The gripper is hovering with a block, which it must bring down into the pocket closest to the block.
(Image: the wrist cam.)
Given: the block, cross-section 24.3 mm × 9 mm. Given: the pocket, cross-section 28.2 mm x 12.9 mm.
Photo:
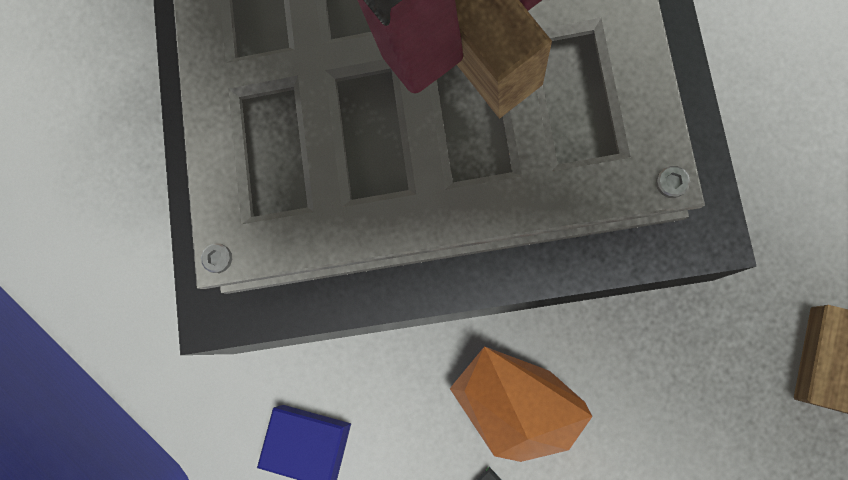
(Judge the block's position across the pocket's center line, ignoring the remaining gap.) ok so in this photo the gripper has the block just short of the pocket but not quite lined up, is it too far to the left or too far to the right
too far to the right

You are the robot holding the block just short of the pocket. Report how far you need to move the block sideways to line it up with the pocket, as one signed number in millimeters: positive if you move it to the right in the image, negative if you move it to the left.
-2.5 mm

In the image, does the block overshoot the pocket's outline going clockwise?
No.

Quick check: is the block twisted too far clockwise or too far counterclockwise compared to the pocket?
counterclockwise

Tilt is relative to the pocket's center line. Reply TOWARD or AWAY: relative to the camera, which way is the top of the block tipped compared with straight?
TOWARD

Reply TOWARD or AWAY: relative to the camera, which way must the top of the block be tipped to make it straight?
AWAY

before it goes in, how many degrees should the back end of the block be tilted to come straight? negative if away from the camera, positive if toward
-7°
